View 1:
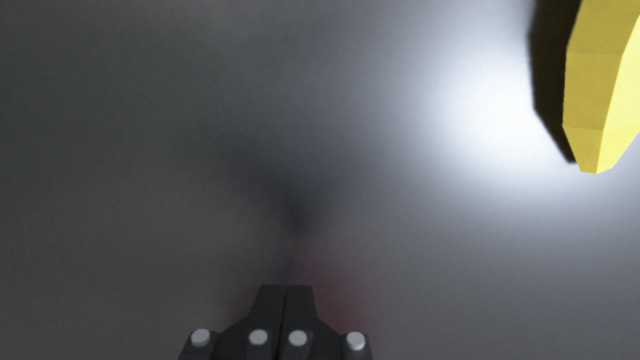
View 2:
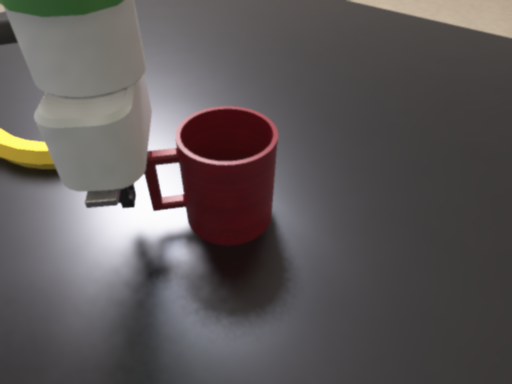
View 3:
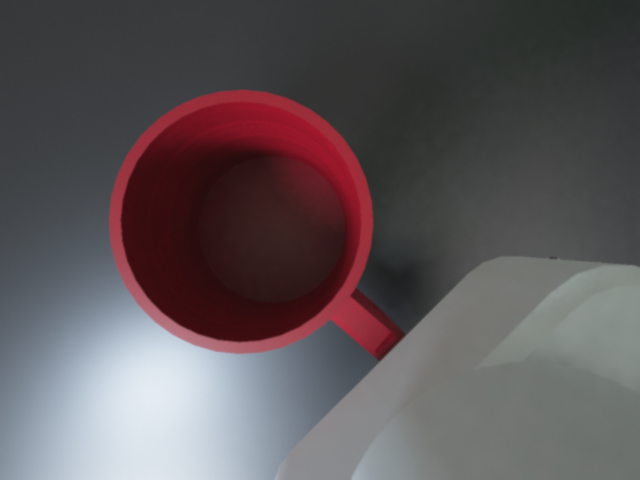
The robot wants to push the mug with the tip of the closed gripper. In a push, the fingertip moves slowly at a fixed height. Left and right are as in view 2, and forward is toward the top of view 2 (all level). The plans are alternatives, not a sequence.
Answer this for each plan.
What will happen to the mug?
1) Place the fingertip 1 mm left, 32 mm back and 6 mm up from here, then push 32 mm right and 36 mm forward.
It slides, and turns clockwise by about 15° (seen from above).
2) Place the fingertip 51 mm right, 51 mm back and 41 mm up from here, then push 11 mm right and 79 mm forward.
It slides, and turns clockwise by about 45° (seen from above).
